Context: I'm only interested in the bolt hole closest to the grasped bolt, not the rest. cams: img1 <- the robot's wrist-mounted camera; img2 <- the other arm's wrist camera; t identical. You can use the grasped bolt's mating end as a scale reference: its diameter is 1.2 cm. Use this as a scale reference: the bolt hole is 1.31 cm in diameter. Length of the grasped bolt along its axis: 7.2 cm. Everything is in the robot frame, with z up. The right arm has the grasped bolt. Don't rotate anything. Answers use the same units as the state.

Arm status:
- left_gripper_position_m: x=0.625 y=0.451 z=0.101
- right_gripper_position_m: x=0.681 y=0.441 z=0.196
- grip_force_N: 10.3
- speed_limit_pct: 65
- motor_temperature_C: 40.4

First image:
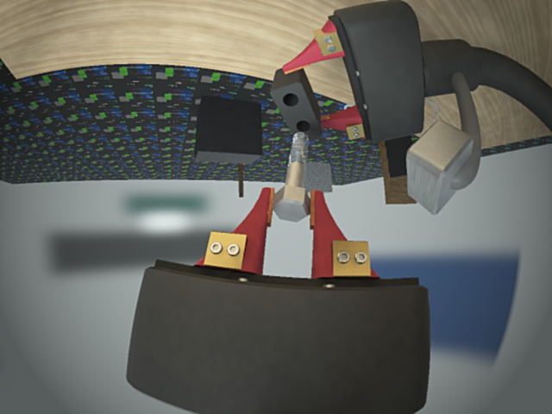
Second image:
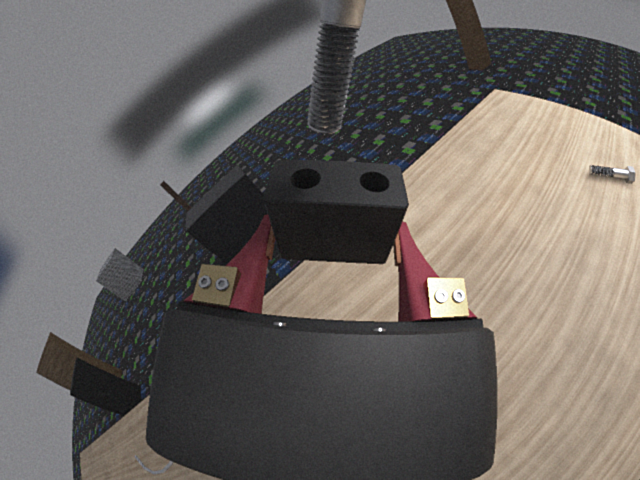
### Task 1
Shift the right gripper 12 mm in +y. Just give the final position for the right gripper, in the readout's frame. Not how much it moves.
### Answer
x=0.681 y=0.453 z=0.196
